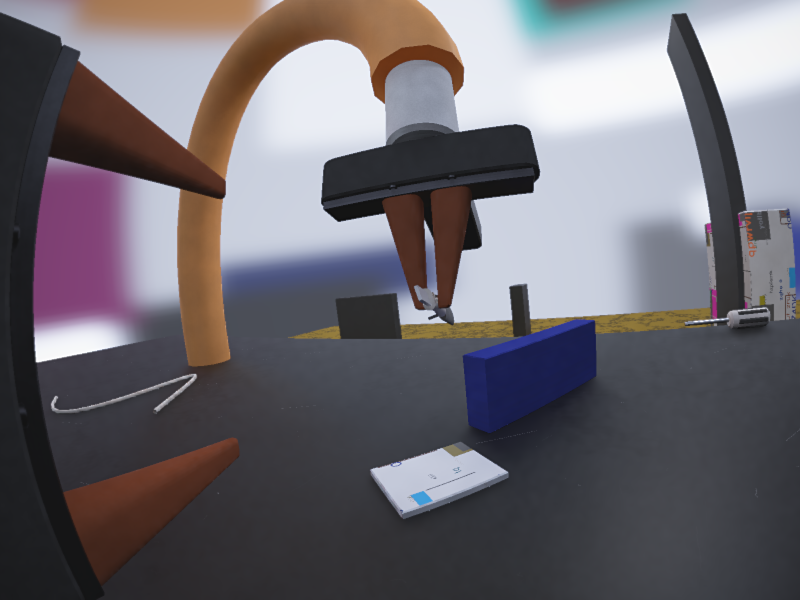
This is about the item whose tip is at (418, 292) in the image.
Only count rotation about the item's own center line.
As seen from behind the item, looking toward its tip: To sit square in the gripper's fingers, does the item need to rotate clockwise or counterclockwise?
Counterclockwise
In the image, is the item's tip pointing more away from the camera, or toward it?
Toward
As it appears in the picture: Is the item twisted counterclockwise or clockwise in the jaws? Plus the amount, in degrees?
Counterclockwise, 17°
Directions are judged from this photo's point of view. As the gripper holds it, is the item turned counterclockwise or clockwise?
Counterclockwise
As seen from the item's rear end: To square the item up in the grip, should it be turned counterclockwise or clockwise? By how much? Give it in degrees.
Counterclockwise, 17°
